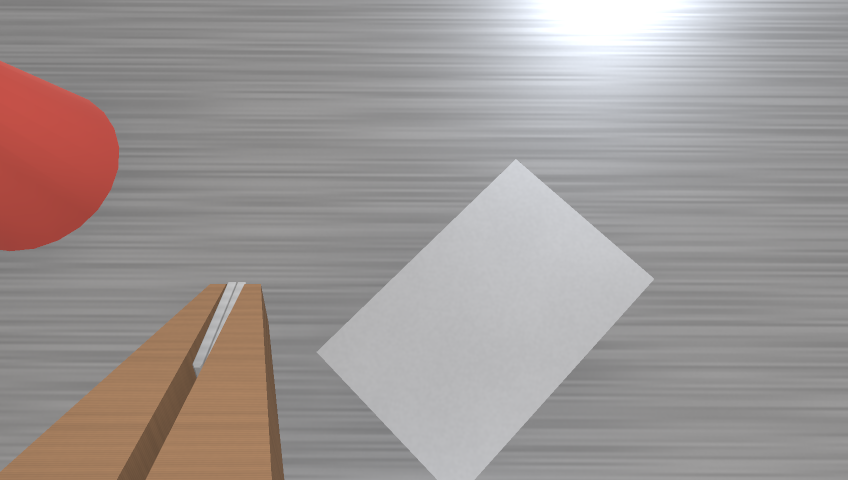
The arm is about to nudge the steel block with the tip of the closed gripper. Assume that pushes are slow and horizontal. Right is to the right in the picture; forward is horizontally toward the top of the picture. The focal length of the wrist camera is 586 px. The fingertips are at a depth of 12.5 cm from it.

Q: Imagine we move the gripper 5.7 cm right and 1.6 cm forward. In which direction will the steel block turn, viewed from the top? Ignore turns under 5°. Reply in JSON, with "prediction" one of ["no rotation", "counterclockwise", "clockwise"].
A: {"prediction": "clockwise"}
